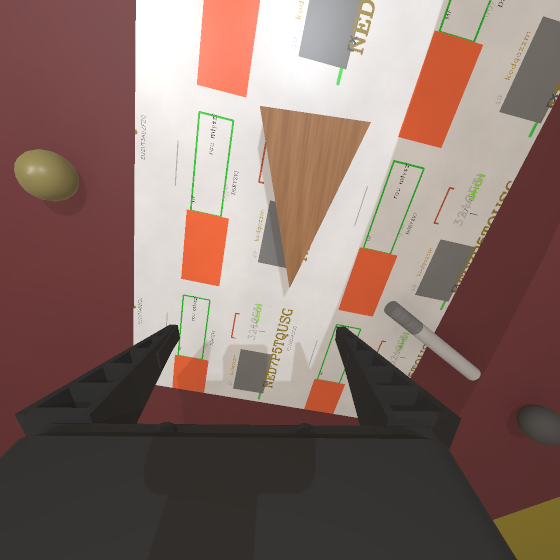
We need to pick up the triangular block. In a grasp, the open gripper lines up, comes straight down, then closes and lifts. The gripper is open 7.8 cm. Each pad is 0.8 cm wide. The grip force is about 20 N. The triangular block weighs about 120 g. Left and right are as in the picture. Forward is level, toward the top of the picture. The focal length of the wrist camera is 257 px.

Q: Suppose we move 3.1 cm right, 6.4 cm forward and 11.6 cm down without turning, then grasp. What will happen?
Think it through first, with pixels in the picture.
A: Open fingertips: [256, 186] and [350, 188]
Their height above the table: 1.8 cm
Way in: clear.
The fingers overlap it by 2.4 cm from their tips.
Width at the pads: 5.0 cm
Once gripped, the pads press on it about 15° from head-on.
Weight: about 120 g
Center of mass: [303, 181], 0.5 cm horizontally from the middle of where it's gripped
The pads can hold that.
Answer: It's held firmly, and lifts cleanly.

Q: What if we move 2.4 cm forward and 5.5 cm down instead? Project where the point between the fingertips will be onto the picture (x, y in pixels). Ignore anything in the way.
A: [263, 254]

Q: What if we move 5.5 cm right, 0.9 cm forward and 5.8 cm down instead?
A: [342, 273]

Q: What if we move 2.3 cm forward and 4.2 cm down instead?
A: [261, 261]

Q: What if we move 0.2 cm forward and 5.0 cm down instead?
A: [263, 288]

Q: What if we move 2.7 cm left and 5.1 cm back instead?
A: [213, 408]

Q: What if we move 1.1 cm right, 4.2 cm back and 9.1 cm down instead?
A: [279, 315]

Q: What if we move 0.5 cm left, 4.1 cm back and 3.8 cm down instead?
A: [256, 352]

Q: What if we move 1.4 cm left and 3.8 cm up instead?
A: [210, 391]
